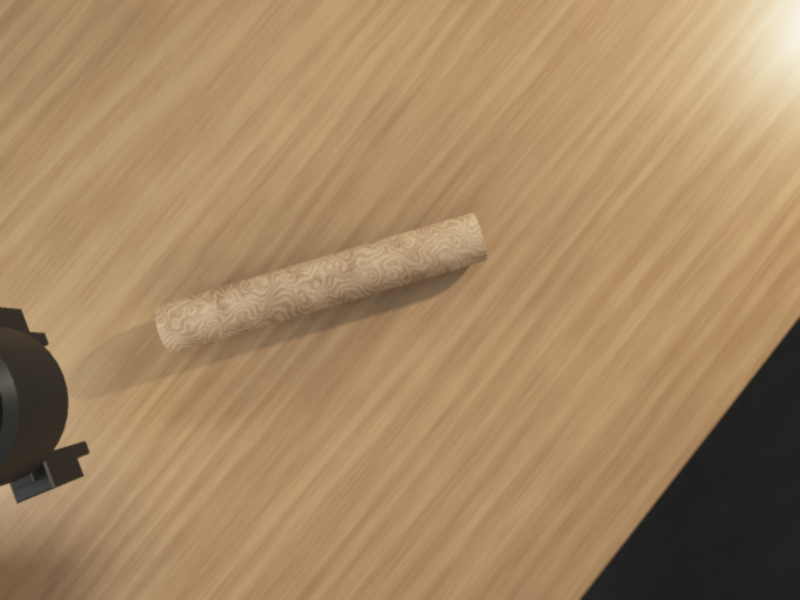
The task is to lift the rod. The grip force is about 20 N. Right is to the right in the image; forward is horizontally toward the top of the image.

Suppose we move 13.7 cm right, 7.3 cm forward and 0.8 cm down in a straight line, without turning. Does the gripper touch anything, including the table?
No
